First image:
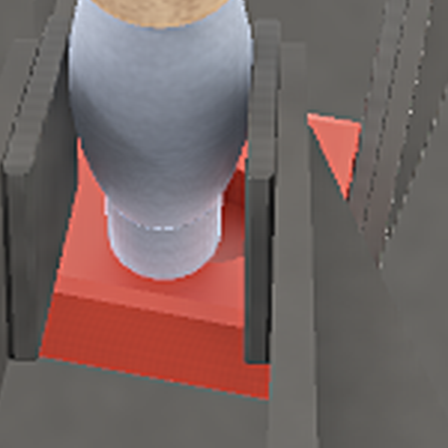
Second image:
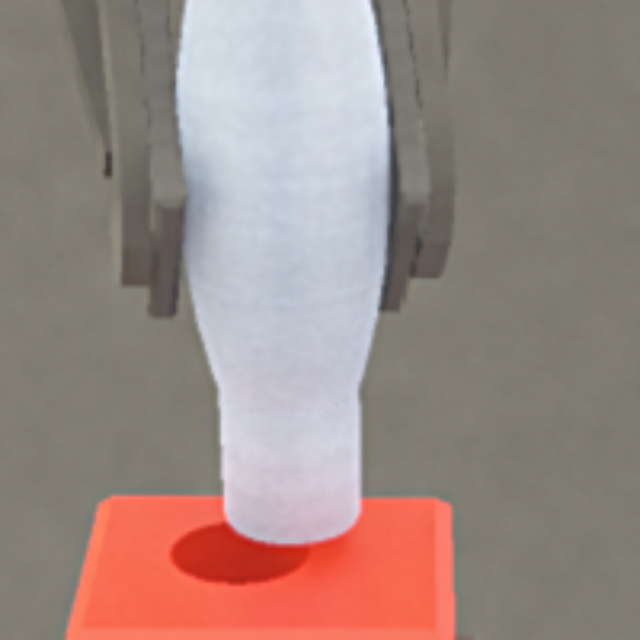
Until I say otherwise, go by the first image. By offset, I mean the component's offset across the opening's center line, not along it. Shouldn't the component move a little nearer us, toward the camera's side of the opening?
No
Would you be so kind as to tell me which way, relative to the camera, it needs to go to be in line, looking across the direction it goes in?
Away from the camera
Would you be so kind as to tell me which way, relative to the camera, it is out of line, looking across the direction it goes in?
Toward the camera
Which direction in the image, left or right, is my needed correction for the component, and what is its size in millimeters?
Right, 4.3 mm
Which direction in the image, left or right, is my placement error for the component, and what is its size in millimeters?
Left, 4.3 mm
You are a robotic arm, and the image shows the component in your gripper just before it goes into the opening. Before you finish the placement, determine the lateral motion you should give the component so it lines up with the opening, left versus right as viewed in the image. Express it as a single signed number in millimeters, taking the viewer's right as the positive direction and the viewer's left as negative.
+4.3 mm
